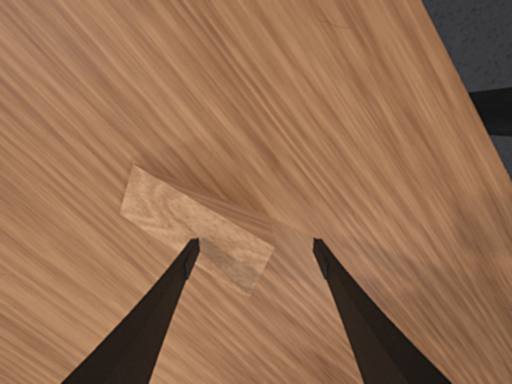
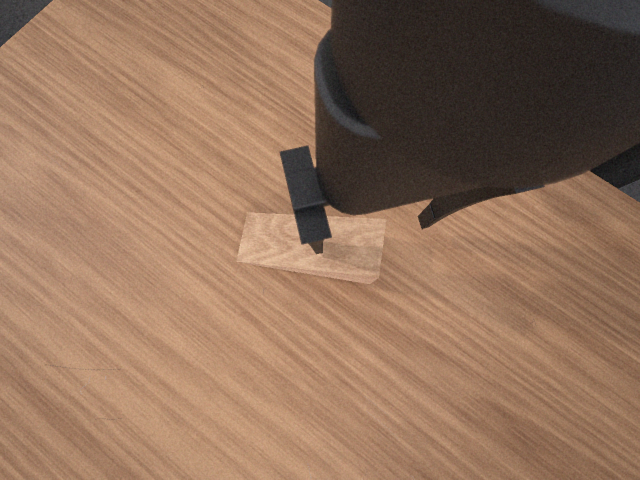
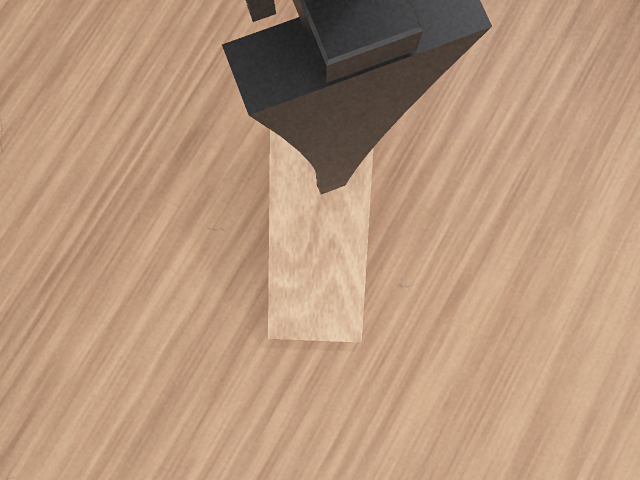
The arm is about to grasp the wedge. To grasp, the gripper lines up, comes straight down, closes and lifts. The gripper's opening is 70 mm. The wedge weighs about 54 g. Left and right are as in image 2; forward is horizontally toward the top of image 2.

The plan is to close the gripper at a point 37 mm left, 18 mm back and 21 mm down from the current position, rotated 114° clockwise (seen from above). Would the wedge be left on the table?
No.
